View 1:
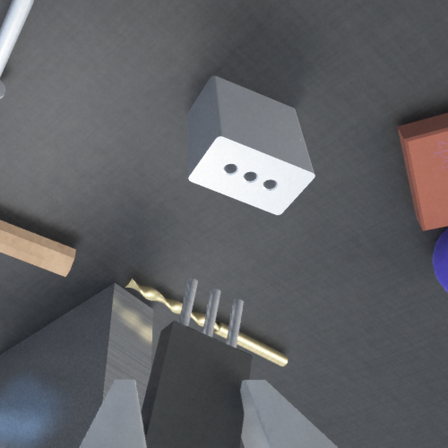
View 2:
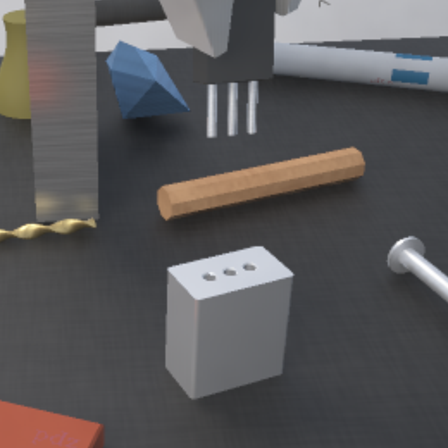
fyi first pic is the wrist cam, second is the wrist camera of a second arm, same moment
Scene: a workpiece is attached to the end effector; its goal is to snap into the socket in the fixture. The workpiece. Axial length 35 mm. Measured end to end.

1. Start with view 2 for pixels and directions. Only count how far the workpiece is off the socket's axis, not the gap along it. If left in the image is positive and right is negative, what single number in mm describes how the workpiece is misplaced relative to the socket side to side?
+1.6 mm
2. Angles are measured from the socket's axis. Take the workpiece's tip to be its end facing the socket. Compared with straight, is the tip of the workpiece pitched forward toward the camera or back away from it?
The tip is pitched forward toward the camera.
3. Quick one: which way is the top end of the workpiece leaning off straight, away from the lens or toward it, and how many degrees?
Away from the lens, 15°
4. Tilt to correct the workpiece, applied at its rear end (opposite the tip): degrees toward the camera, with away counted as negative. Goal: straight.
15°
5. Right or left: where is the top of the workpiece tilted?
left
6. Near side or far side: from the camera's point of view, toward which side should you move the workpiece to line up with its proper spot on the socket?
Near side
